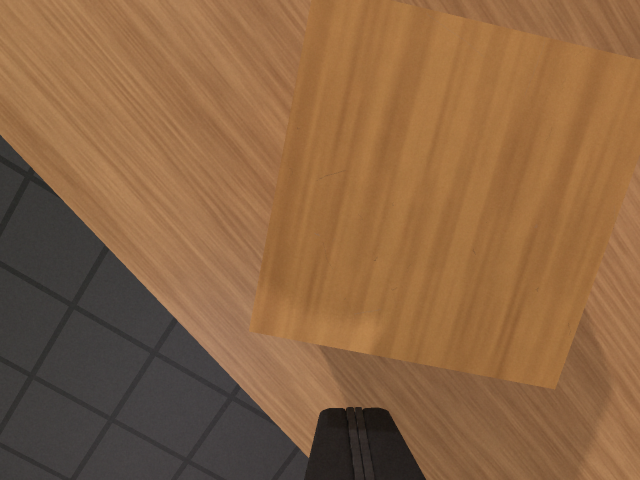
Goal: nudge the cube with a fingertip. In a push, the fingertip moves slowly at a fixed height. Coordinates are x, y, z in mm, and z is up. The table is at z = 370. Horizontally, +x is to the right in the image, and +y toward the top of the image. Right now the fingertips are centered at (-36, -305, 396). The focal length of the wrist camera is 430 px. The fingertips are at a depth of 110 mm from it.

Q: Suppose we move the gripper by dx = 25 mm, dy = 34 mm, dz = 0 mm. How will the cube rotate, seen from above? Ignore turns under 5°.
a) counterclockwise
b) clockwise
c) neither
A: a

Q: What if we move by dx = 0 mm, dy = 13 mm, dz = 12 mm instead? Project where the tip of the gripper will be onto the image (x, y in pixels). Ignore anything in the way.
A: (359, 395)

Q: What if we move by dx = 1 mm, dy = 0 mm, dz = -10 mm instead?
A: (354, 393)
